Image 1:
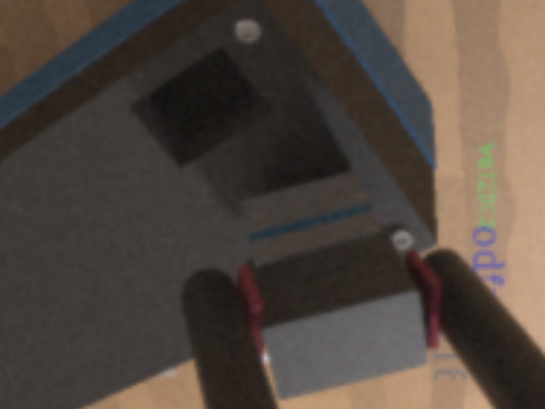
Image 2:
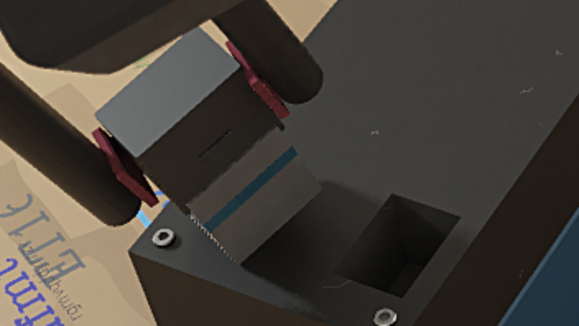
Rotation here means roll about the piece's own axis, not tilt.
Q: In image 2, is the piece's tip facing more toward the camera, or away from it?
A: Away

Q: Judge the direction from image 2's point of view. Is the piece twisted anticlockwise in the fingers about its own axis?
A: Yes

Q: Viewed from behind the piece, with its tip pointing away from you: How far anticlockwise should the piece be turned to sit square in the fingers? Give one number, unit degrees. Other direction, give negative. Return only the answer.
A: -12.7

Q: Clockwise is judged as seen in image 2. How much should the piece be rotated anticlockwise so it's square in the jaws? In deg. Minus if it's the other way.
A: -12.7
